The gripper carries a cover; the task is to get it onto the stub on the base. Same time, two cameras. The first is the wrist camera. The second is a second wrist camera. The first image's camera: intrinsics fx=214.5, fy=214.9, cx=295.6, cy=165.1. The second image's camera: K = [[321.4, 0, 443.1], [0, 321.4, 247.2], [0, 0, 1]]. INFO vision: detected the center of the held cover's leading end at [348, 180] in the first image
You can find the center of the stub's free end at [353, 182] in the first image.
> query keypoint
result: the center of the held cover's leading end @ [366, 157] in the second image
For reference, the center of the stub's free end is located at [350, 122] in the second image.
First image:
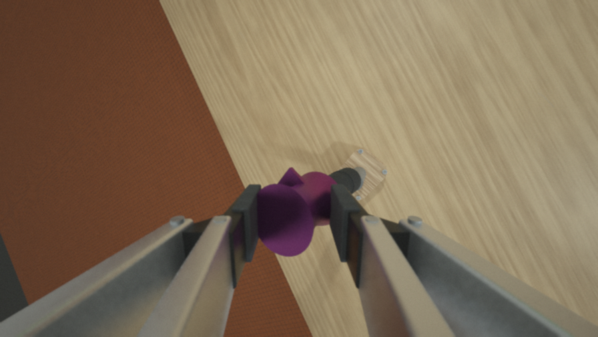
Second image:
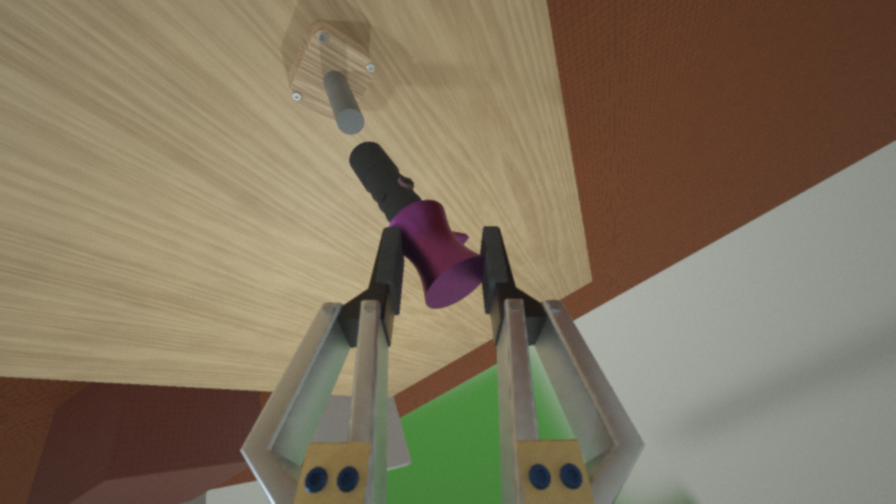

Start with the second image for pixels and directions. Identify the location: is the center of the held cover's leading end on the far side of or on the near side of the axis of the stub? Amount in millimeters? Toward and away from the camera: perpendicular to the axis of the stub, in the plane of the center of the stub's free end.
far side, 8.0 mm
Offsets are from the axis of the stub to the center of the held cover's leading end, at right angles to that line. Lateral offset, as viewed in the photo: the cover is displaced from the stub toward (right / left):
Right
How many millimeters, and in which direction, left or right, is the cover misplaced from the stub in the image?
1.0 mm, right
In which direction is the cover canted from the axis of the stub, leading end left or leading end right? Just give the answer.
left
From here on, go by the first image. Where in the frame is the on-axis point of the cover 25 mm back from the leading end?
[338, 185]
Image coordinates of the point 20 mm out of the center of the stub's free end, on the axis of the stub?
[351, 186]
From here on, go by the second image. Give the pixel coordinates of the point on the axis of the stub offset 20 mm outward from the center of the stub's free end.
[357, 138]
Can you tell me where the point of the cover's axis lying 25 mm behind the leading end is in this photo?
[383, 180]
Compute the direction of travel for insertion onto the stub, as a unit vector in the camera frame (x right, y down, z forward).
[-0.37, -0.74, 0.57]
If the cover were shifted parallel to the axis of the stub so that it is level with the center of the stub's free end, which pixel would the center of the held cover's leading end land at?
[356, 132]
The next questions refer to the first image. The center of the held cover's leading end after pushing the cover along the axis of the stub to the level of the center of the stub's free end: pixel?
[352, 174]
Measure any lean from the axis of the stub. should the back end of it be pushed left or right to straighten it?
right
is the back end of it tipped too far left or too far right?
left
